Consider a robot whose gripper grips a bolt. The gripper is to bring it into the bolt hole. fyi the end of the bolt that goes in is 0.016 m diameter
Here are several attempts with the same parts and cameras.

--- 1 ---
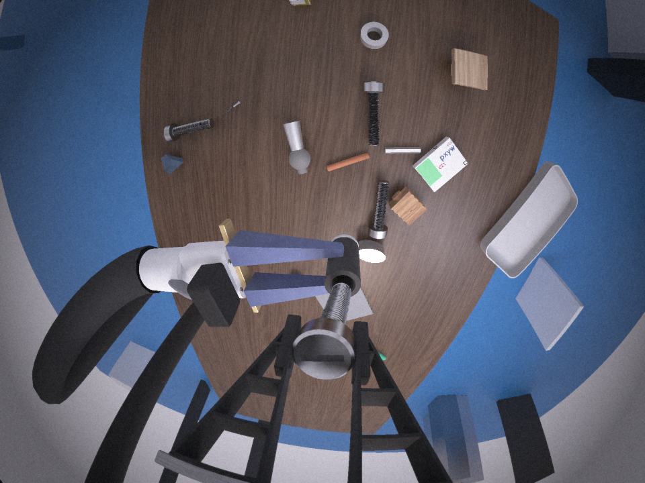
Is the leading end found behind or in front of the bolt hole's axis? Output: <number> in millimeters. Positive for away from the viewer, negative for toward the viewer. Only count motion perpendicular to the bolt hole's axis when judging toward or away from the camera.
2.4
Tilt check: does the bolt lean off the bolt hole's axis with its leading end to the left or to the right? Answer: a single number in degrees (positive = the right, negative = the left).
5
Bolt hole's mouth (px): (342, 284)
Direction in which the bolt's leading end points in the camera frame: [0.16, -0.17, 0.97]
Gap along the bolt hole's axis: 5.6 mm

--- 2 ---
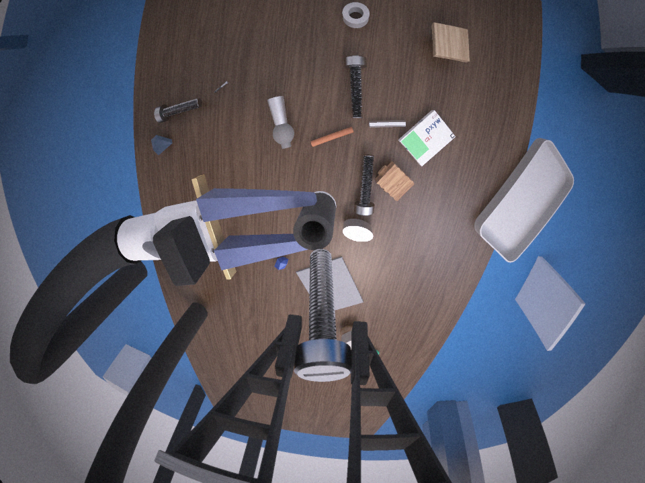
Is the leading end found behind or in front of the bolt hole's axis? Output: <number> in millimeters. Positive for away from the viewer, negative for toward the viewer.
13.5
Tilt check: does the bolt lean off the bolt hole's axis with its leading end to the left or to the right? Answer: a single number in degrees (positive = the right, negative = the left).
-9
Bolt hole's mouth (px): (312, 232)
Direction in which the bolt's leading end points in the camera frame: [-0.03, -0.66, 0.75]
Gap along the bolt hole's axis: 6.6 mm

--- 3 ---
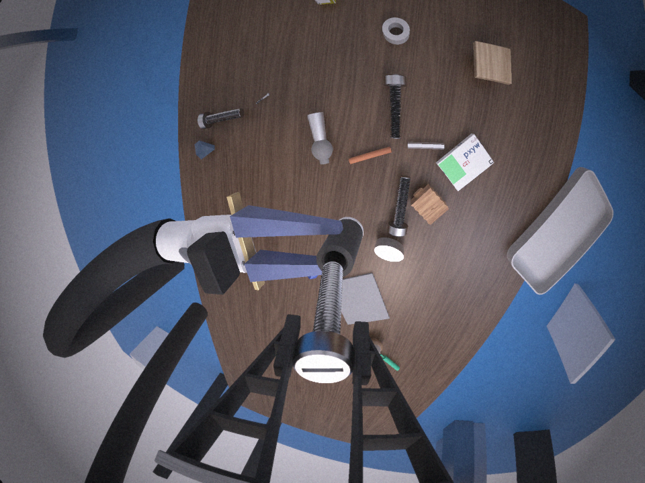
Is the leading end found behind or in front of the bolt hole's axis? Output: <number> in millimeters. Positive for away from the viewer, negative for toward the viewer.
3.9
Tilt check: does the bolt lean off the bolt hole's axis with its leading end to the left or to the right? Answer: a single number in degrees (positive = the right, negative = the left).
-11
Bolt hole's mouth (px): (334, 261)
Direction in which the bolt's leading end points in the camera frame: [0.08, -0.48, 0.87]
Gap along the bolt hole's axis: 4.5 mm
